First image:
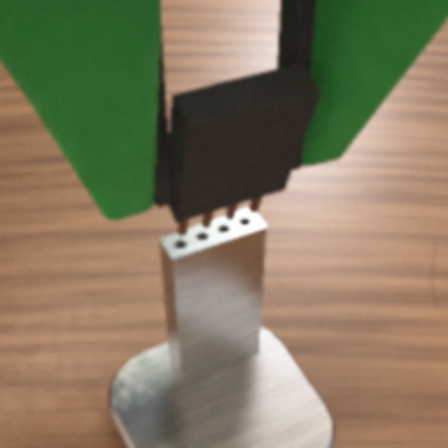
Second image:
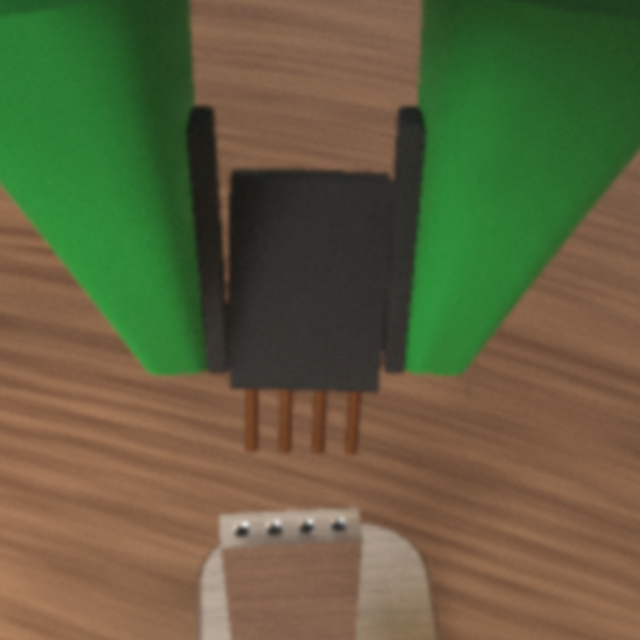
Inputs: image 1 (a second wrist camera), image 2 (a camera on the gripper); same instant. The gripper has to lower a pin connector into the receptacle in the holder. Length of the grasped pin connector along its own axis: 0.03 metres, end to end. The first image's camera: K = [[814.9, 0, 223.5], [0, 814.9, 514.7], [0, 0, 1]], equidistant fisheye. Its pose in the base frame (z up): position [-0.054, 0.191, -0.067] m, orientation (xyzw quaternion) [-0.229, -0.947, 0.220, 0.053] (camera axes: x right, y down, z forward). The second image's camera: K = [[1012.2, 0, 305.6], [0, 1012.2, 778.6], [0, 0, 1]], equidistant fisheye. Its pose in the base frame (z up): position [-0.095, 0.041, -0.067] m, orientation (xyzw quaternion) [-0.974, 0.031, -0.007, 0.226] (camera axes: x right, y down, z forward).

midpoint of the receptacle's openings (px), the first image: (213, 232)
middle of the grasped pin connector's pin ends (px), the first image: (218, 220)
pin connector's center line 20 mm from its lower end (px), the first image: (236, 142)
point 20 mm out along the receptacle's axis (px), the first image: (211, 124)
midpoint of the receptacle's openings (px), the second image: (290, 527)
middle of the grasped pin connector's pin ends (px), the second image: (301, 451)
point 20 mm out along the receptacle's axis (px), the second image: (288, 390)
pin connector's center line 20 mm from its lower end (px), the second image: (307, 270)
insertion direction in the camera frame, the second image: [0.00, 0.44, 0.90]
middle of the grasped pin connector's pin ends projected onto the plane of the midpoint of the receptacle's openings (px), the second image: (301, 494)
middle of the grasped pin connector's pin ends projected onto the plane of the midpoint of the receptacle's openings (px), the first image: (218, 255)
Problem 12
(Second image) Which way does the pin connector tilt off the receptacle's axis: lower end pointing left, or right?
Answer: left
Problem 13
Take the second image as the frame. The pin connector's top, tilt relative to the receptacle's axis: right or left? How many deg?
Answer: 2 deg right
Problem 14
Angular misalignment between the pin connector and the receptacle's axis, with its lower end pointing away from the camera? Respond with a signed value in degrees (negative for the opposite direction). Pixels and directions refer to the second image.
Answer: -20
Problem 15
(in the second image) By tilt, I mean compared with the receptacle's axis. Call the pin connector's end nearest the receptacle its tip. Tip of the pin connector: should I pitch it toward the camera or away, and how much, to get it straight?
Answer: Away, 20°
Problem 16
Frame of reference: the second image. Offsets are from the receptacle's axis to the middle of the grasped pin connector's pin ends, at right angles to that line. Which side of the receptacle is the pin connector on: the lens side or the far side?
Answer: the far side
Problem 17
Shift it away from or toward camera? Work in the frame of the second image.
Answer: Toward
